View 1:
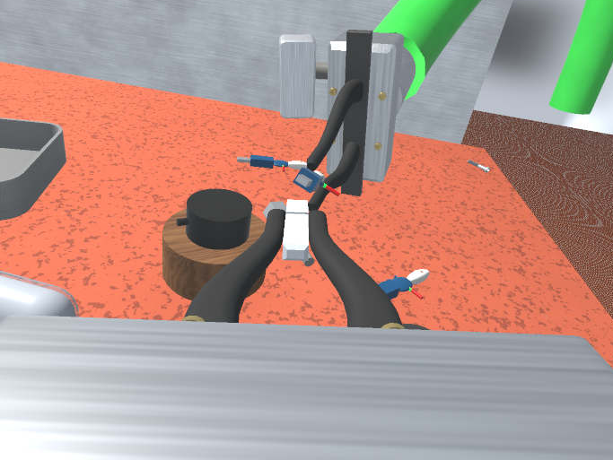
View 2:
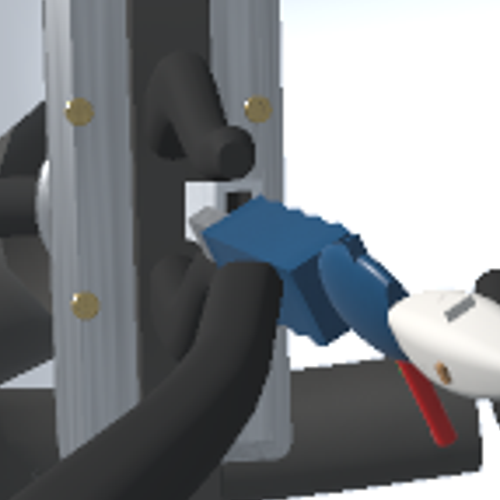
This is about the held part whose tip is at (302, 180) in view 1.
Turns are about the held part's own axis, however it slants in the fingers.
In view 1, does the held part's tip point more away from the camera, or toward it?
toward
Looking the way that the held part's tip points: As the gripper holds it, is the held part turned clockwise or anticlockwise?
anticlockwise
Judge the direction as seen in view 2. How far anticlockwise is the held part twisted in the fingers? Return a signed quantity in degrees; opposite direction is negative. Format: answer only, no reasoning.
29
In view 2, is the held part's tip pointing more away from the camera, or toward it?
away
